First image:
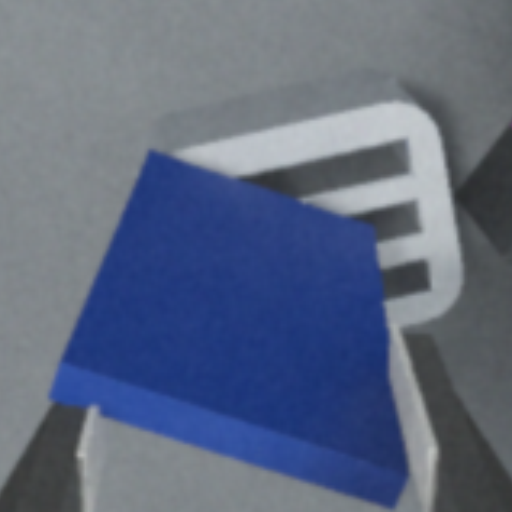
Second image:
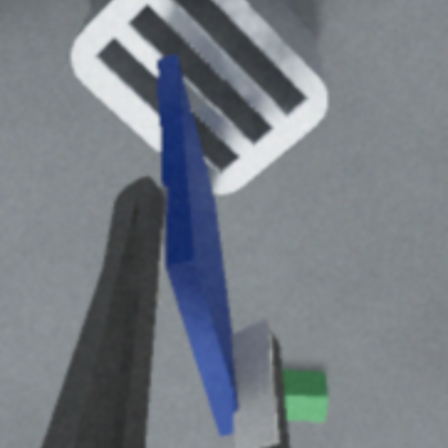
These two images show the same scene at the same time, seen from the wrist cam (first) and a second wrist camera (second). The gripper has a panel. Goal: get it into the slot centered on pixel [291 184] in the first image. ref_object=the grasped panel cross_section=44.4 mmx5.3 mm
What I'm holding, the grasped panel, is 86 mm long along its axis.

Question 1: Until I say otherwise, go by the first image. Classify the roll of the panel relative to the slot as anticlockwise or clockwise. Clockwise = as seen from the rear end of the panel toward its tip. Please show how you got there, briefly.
Across its tip, its midline runs from (145, 161) to (368, 238)
Matched to the slot, that would run from (143, 222) to (375, 177)
So it's rolled about 32° clockwise
Answer: Clockwise
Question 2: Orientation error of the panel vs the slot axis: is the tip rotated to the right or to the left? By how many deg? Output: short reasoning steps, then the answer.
Tip at (258, 200)
50 mm back along its center line: (244, 313)
If it were straight, that would be at (278, 296)
The difference has a component of 37.3 px to the left
At about 6.77 px/mm, that's 37.3 / 6.77 = 5.5 mm
Its rear end leans asin(5.5 / 50) = 6° that way, so its tip points to the right
Answer: 6 degrees right
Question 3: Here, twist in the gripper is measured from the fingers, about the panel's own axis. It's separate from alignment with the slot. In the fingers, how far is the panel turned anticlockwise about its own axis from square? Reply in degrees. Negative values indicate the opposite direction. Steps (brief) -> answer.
Across its tip, its midline runs from (145, 161) to (368, 238)
Square in the fingers, that would run from (140, 199) to (376, 200)
So it's rolled about 20° clockwise
Answer: -20
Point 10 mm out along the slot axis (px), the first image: (295, 199)
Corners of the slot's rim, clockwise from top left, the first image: (169, 194), (405, 139), (411, 174), (178, 228)
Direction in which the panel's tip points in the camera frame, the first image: [0.04, -0.37, 0.93]
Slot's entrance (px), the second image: (169, 108)
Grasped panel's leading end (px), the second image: (187, 132)
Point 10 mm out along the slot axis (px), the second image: (166, 124)
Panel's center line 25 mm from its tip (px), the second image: (192, 183)
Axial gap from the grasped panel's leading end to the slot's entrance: 4.7 mm
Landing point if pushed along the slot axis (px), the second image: (188, 125)
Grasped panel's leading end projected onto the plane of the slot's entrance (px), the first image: (256, 192)
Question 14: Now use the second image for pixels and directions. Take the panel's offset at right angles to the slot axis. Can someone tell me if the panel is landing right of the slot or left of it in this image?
It's landing right of it.
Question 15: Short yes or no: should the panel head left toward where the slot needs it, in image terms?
Yes
